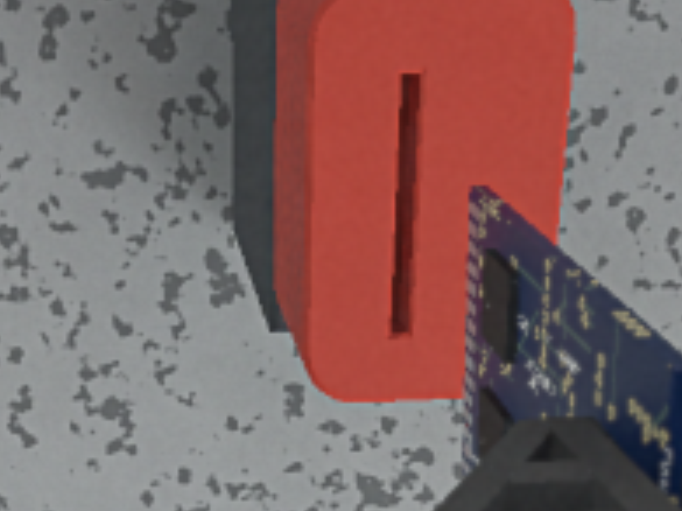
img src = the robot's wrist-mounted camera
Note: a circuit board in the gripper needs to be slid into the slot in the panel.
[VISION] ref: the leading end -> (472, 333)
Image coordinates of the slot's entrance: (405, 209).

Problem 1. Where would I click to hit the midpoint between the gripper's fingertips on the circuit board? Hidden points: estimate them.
(599, 492)
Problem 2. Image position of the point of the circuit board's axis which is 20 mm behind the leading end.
(527, 401)
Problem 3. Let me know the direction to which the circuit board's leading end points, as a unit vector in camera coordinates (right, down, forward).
[-0.03, -0.42, 0.91]
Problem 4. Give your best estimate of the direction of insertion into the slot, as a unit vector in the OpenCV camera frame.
[-0.02, -0.43, 0.90]
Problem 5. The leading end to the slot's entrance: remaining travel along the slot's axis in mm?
29.8 mm
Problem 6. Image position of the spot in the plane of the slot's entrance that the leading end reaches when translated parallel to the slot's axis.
(414, 255)
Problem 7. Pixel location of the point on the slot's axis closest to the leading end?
(463, 280)
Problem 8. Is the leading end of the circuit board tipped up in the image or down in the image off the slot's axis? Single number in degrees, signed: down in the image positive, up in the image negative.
0
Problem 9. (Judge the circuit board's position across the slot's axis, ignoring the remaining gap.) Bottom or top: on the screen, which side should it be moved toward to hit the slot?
top
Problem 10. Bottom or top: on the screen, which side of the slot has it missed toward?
bottom
